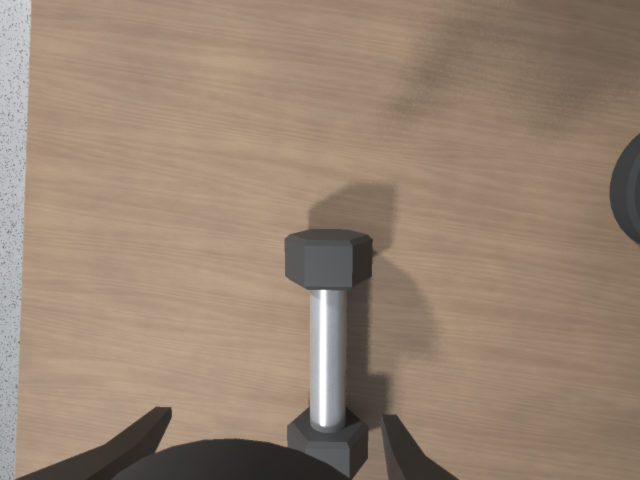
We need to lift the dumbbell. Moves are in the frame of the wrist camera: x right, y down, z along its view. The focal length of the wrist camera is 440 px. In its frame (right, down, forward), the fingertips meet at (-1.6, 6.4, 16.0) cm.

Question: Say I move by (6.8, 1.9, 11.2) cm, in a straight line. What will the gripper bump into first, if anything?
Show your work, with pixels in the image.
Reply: Path of the gripper's tip: (275, 415) to (404, 374)
Height above the table: 15.3 cm to 4.5 cm
Nothing is in the way.
Answer: Nothing

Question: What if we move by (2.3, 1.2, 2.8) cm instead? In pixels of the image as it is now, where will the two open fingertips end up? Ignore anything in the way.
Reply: (248, 414) and (426, 420)

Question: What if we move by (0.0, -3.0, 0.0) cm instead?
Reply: (171, 328) and (380, 334)

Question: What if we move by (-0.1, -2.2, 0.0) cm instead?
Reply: (170, 352) and (379, 358)
